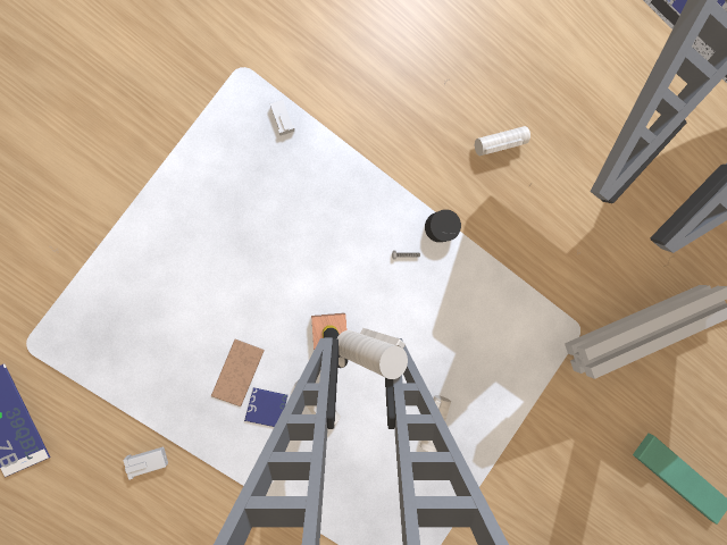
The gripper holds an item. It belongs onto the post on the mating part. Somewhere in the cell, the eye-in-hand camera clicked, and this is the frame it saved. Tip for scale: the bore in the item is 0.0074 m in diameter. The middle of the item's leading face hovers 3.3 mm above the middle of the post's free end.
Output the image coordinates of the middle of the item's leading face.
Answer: (347, 343)
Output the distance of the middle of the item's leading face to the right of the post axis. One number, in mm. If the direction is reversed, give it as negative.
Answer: +1.7
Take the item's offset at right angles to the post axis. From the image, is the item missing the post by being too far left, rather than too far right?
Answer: No
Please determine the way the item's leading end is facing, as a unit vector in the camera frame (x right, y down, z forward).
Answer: [-0.48, -0.03, 0.87]
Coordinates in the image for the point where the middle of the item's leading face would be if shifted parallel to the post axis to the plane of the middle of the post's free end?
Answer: (346, 342)
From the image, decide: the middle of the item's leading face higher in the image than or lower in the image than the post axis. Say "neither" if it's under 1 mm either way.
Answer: Higher
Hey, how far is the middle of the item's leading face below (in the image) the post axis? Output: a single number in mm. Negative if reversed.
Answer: -9.1
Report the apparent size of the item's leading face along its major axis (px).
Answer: 28
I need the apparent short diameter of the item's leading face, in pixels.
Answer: 24
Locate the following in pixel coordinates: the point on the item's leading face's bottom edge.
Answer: (347, 357)
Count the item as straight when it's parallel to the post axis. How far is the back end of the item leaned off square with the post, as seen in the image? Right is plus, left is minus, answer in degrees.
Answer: 21°
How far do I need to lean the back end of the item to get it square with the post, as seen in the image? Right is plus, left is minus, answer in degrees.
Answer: -21°
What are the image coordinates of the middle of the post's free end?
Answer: (342, 364)
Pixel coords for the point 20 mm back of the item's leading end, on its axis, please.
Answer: (373, 354)
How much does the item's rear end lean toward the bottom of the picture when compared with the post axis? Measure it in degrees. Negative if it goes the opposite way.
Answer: +1
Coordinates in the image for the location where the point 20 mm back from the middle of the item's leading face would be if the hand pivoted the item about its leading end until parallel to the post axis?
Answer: (353, 354)
